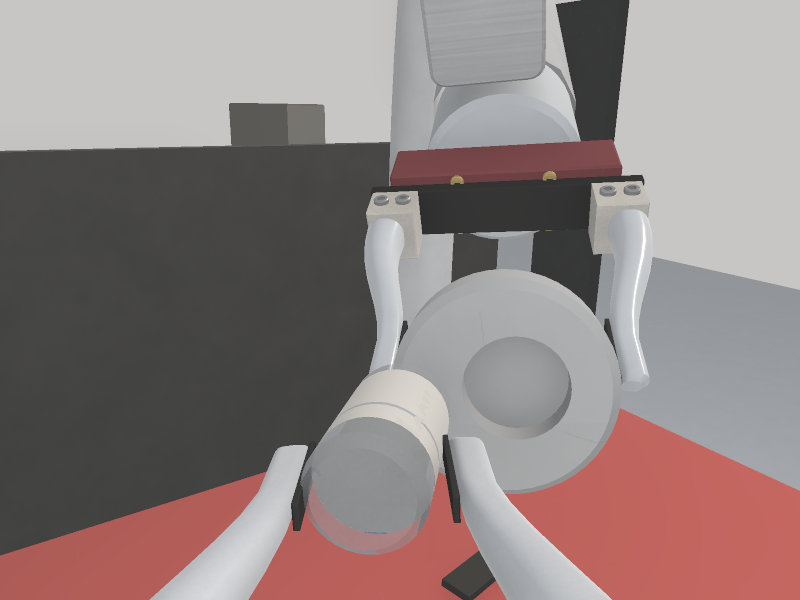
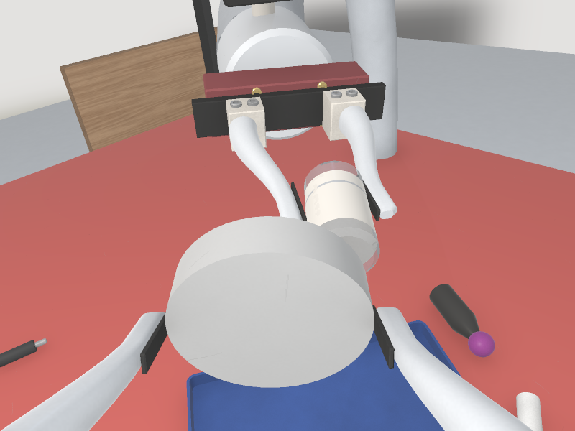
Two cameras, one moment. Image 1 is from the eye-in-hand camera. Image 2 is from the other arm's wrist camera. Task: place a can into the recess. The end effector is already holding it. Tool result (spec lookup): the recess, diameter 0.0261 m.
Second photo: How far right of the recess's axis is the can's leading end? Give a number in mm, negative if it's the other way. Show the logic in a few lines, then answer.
Leading end at (345, 258), recess at (260, 283)
Gap along the axis ≈ 11.0 mm
Pushed straight in, it lands at (349, 284)
Its miss has a component of 88.0 px right
Scale that way ≈ 3.39 px/mm
Offset = 88.0 / 3.39 = 26.0 mm
=> 26.0
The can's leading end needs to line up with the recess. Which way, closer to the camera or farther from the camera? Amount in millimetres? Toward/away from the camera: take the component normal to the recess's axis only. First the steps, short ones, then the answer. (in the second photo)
The second photo: leading end at (345, 258), recess at (260, 283)
The first photo: leading end at (402, 408), recess at (516, 388)
Let g be the gap along the axis, d the offset away from the second photo's camera, and s the offset to the right in the second photo
s ≈ 26.0 mm
In the second photo it looks 8.8 mm out along the axis: 0.72 g - 0.69 d + 0.09 s = 8.8
In the first photo it looks 4.0 mm out along the axis: 0.33 g + 0.94 d - 0.07 s = 4.0
Solving: g = 11.2 mm, d = 2.3 mm
=> 2.3 mm closer
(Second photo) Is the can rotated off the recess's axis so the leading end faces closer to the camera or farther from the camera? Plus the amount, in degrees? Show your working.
Leading end at (345, 258)
30 mm back along its center line: (336, 202)
If it were straight, that would be at (336, 202)
The difference has a component of 0.0 px farther from the camera
At about 2.2 px/mm, that's 0.0 / 2.2 = 0.0 mm
Its back end leans asin(0.0 / 30) = 0° that way
=> 0°
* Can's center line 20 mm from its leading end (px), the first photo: (386, 443)
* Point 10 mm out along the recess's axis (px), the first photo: (516, 403)
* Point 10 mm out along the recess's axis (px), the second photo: (262, 260)
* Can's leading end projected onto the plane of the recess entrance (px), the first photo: (409, 392)
